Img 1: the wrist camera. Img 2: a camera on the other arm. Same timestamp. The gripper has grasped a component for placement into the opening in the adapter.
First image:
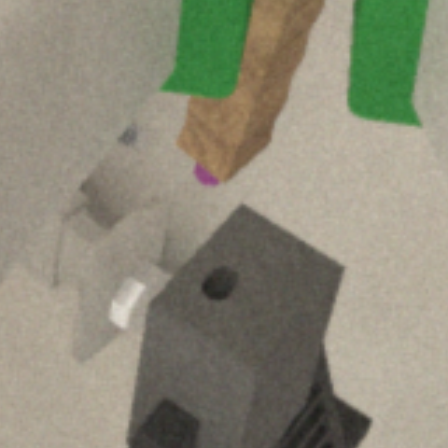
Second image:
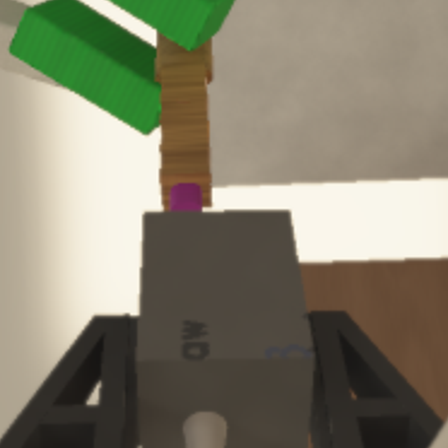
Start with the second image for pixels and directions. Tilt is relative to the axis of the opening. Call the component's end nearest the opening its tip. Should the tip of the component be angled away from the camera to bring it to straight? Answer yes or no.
no

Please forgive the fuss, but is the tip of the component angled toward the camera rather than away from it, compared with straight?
No

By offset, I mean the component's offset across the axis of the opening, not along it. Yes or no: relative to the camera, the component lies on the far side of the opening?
Yes

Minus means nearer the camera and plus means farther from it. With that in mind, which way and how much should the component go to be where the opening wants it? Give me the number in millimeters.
-3.1 mm

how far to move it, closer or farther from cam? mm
closer, 3.1 mm

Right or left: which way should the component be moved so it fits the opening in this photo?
right
